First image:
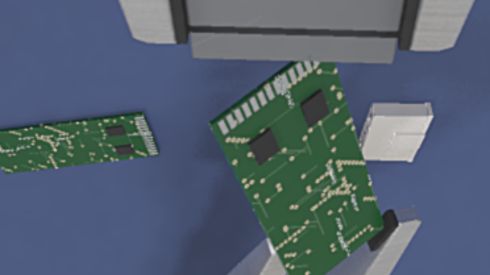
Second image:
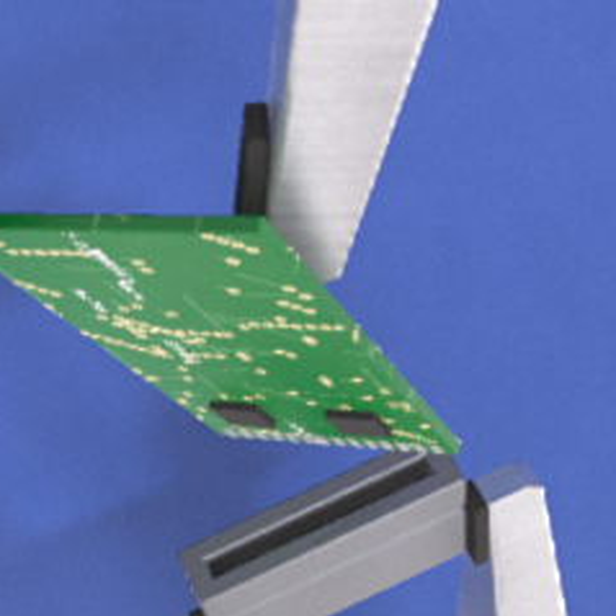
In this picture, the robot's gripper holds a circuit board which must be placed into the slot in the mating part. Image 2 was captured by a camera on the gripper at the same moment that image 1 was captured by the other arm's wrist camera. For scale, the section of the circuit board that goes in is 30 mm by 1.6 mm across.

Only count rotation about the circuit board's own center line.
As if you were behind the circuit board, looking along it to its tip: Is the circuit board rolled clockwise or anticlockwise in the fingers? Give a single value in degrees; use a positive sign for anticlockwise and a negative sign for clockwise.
-12
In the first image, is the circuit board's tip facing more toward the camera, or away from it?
Toward
